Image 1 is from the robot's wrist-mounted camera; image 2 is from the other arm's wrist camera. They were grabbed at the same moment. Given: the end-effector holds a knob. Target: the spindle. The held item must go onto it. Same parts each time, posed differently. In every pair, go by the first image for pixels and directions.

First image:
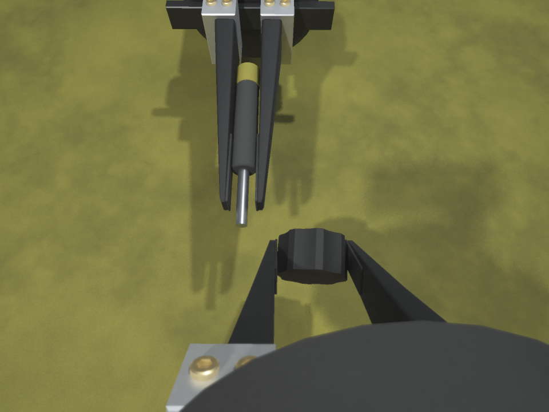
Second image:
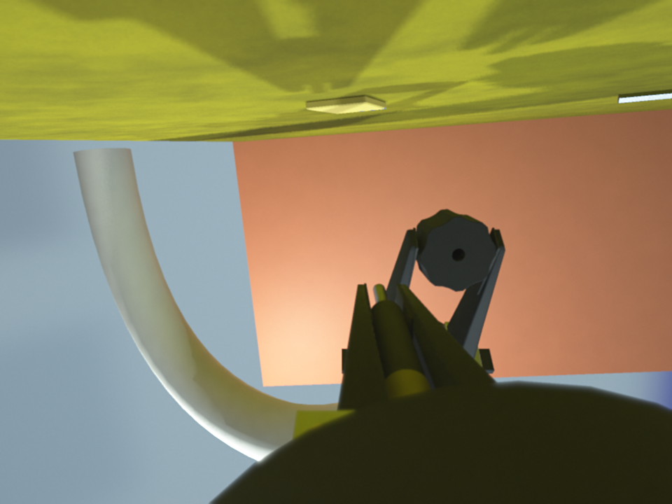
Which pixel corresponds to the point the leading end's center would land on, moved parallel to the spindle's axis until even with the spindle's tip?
(312, 236)
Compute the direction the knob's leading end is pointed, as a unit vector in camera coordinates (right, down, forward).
[0.07, -0.92, 0.39]

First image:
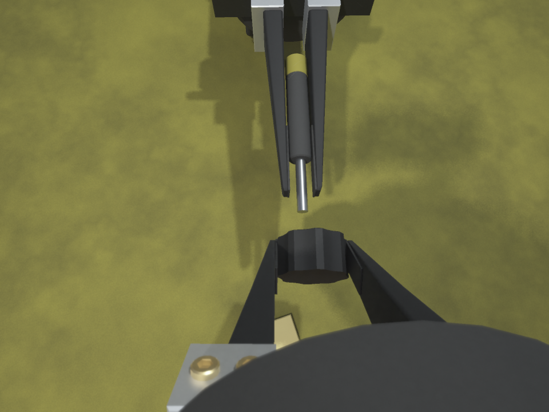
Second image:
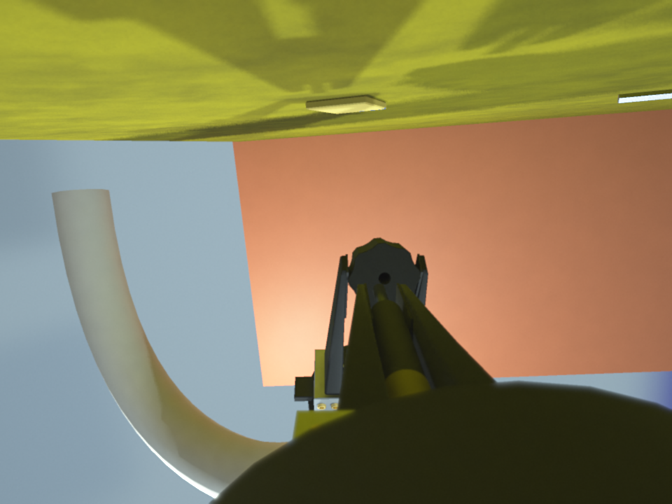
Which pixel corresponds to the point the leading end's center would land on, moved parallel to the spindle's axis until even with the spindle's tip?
(310, 211)
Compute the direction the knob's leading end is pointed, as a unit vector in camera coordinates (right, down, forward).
[0.00, -0.92, 0.39]

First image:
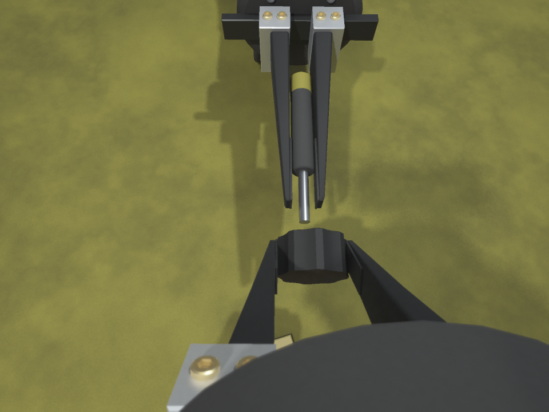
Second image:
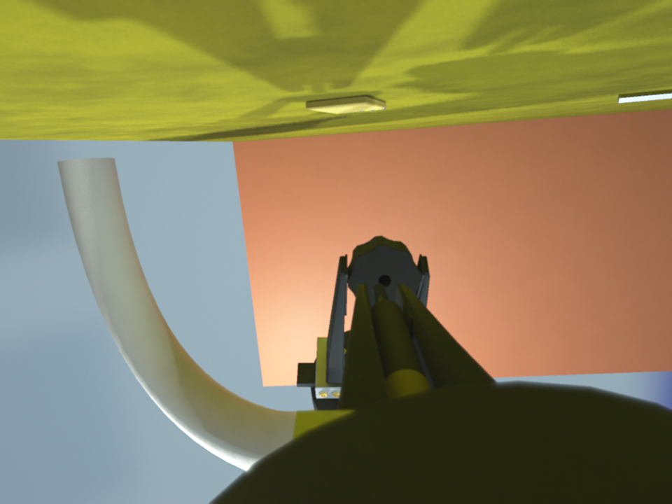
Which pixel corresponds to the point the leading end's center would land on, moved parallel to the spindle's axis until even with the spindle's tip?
(311, 223)
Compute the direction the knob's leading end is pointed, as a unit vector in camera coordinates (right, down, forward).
[0.00, -0.92, 0.39]

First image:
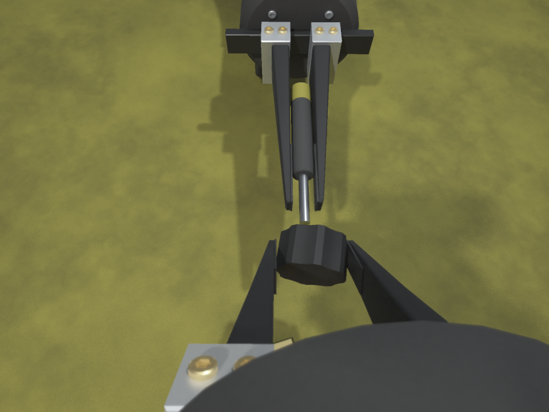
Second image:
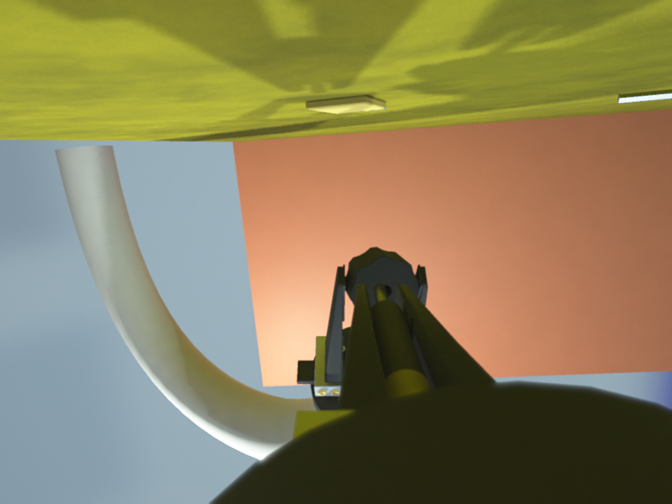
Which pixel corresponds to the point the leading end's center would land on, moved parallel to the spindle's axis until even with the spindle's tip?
(313, 219)
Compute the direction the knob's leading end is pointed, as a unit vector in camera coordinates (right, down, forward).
[0.16, -0.88, 0.45]
